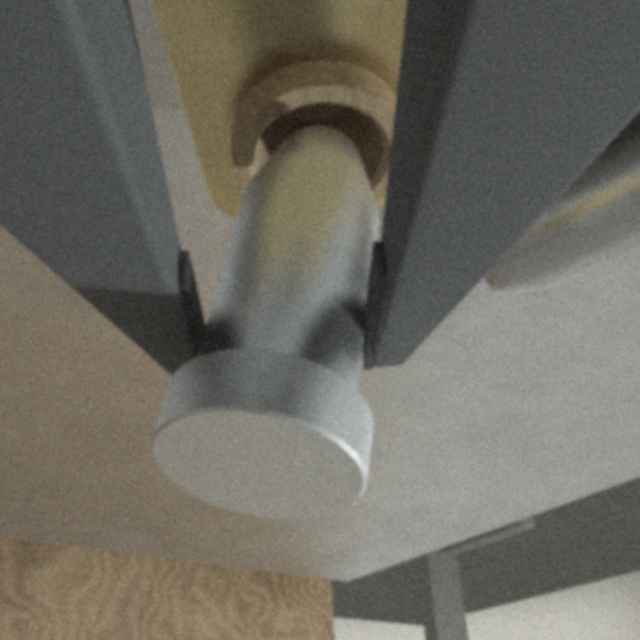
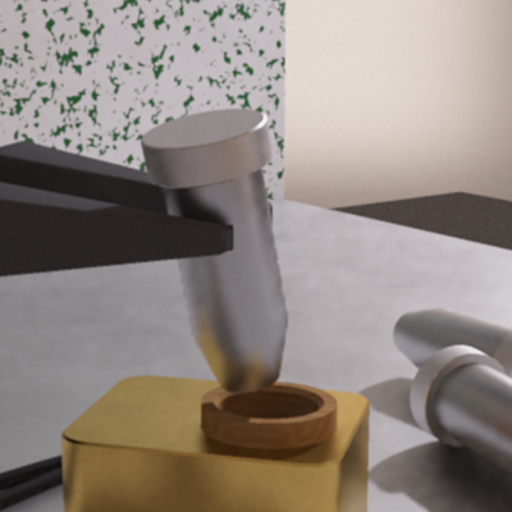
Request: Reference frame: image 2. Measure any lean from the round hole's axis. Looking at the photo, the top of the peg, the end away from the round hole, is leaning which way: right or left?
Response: left
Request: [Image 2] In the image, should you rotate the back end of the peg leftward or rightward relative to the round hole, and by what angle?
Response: Rightward, 10°
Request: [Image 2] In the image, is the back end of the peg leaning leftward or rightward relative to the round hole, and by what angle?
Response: Leftward, 10°
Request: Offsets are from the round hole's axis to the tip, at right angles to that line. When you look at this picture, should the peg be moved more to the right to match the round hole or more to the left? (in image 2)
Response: right
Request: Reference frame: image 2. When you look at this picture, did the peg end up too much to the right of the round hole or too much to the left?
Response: left
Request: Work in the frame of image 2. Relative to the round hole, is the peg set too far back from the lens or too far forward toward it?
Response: Too far back from the lens, 1.4 mm.
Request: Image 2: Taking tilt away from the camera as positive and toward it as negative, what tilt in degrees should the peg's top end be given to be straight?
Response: +9°
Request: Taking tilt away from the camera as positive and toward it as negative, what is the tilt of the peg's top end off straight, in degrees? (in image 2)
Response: -9°
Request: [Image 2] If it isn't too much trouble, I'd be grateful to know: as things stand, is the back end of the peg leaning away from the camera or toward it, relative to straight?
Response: Toward
